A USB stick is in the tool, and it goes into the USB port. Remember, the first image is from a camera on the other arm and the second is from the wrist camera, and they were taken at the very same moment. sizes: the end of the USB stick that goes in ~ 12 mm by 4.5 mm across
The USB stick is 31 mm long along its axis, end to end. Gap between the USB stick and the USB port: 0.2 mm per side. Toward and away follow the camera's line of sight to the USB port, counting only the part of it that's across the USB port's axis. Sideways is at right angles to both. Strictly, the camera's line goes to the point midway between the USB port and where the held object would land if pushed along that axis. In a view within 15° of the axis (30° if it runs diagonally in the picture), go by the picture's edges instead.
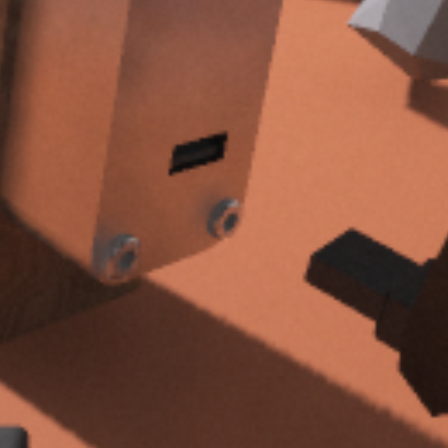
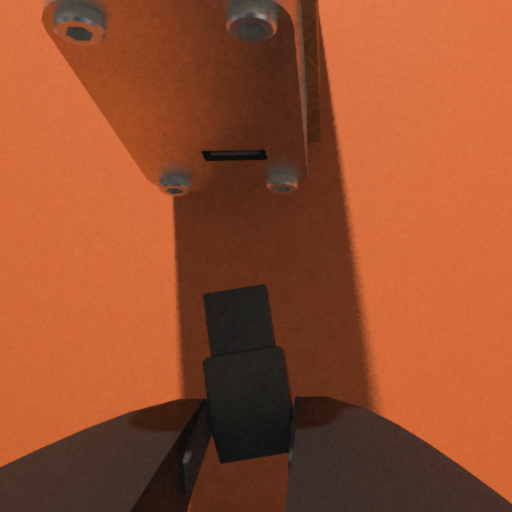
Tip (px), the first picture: (327, 253)
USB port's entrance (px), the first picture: (199, 152)
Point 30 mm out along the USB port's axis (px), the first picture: (356, 238)
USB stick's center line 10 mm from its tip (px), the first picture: (389, 287)
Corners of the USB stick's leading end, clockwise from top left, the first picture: (310, 253), (351, 226), (343, 252), (302, 281)
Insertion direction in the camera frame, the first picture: [-0.72, -0.31, 0.62]
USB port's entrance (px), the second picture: (234, 155)
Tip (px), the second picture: (235, 290)
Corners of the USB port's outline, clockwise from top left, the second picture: (200, 150), (265, 149), (267, 159), (205, 161)
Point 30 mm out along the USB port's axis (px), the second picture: (231, 306)
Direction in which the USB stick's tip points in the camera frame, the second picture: [-0.16, -0.97, 0.20]
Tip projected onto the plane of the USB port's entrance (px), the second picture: (238, 164)
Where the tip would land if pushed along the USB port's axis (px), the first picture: (195, 178)
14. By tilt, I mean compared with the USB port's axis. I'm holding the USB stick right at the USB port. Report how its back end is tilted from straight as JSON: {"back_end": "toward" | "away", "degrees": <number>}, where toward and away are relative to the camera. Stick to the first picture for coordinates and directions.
{"back_end": "away", "degrees": 10}
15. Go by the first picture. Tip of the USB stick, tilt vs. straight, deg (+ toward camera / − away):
10°
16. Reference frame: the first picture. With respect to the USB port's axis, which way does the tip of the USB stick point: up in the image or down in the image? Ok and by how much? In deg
0 deg
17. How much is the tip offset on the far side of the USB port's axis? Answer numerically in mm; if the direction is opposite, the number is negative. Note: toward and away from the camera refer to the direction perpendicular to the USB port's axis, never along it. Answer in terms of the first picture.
2.2
